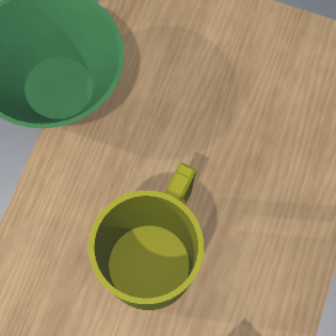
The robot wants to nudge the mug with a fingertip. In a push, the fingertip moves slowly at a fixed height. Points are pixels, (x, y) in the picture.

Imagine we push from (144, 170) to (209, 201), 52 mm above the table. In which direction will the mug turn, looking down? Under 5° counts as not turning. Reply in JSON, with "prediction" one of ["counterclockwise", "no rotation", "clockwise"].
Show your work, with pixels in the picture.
In the picture, it goes mostly right.
The center of mass is at (152, 250).
The push's line passes above the center of mass.
Pushing right, above the center of mass, turns it clockwise.
Answer: {"prediction": "clockwise"}
